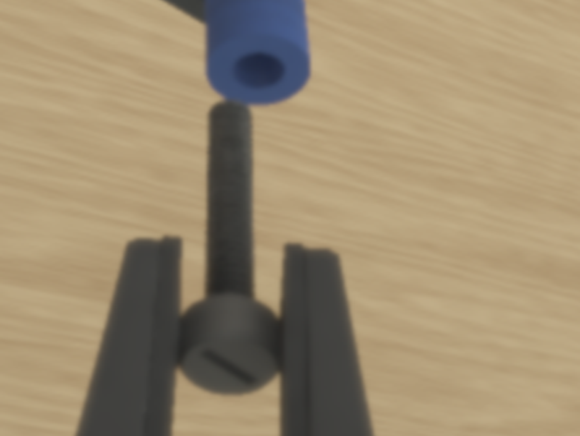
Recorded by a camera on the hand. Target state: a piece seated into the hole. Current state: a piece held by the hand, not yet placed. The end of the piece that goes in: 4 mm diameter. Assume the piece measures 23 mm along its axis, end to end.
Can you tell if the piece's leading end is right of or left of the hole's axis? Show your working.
Leading end at x=230, y=113, hole at x=258, y=70
Gap along the axis ≈ 4.6 mm
Pushed straight in, it lands at x=228, y=72
Its miss has a component of 29.5 px left
Scale that way ≈ 11.01 px/mm
Offset = 29.5 / 11.01 = 2.7 mm
Answer: left
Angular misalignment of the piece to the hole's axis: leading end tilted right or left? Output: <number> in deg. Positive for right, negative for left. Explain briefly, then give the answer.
Leading end at x=230, y=113
20 mm back along its center line: x=229, y=325
If it were straight, that would be at x=237, y=334
The difference has a component of 7.1 px left
At about 13.39 px/mm, that's 7.1 / 13.39 = 0.5 mm
Its rear end leans asin(0.5 / 20) = 1° that way, so its leading end points right
Answer: 1
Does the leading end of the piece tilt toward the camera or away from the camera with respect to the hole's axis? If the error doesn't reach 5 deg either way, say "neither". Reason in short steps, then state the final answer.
Leading end at x=230, y=113
20 mm back along its center line: x=229, y=325
If it were straight, that would be at x=237, y=334
The difference has a component of 8.9 px toward the camera
At about 7.65 px/mm, that's 8.9 / 7.65 = 1.2 mm
Its rear end leans asin(1.2 / 20) = 3° that way, so its leading end points away from the camera
Answer: neither
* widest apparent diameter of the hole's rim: 53 px
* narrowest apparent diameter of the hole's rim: 36 px
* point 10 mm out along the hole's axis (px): x=263, y=165
